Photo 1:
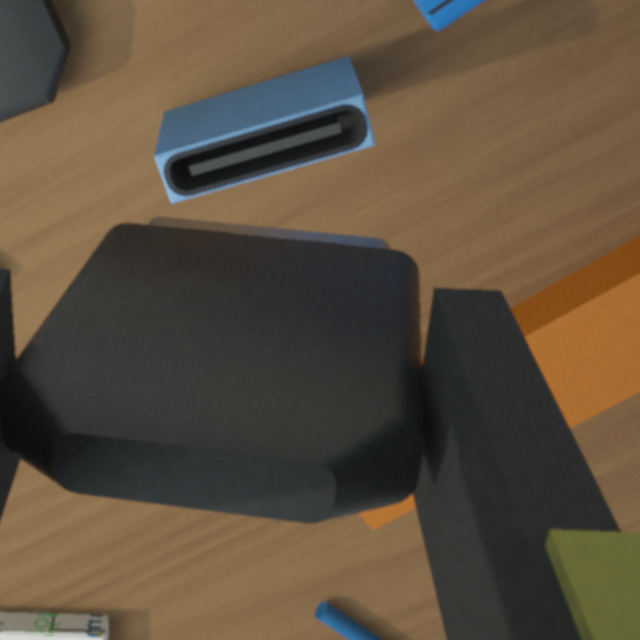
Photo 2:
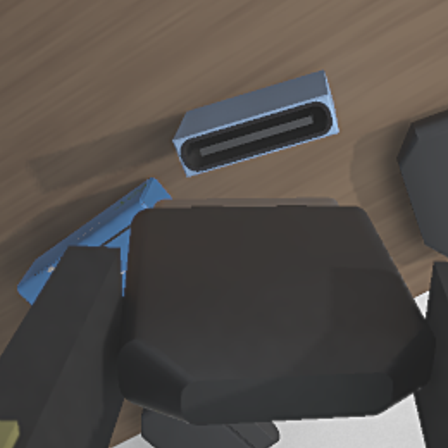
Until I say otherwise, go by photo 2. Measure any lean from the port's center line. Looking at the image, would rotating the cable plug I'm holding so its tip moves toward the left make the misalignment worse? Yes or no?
Yes

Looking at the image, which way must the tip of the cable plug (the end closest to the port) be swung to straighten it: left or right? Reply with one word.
right

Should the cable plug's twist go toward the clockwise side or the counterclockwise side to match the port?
counterclockwise

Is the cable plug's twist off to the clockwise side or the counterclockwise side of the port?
clockwise

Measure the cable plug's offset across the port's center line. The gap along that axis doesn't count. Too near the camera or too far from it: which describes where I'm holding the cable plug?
Too far from it.

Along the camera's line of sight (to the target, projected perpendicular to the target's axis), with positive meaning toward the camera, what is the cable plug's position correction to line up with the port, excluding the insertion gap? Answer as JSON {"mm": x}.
{"mm": 1.0}

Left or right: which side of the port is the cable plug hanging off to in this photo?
right
